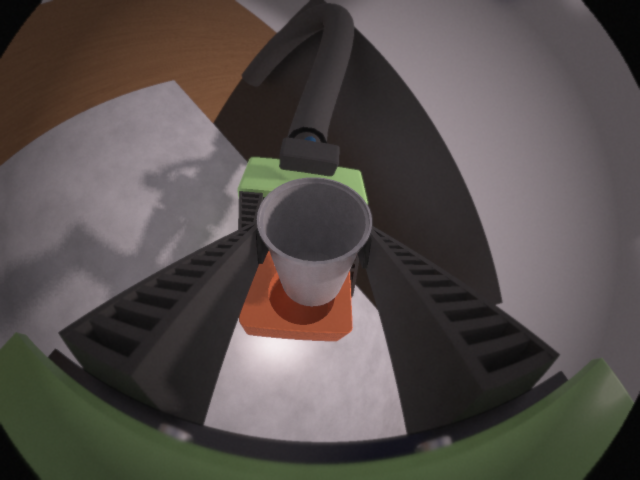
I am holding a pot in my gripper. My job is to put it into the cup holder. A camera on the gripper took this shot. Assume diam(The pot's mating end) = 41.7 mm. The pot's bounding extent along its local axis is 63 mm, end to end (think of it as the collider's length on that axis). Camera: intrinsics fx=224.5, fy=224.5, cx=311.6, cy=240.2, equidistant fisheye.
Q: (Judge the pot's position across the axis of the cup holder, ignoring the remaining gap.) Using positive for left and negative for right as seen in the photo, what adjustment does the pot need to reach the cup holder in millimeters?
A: +3.4 mm

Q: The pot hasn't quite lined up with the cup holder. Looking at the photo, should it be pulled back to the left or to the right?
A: It should be pulled back to the left.

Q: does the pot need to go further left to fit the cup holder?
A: yes

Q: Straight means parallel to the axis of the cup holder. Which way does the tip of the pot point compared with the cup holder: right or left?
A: Right

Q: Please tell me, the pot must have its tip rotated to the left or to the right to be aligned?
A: To the left.

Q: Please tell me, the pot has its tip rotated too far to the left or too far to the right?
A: Too far to the right.

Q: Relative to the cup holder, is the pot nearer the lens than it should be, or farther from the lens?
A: Farther
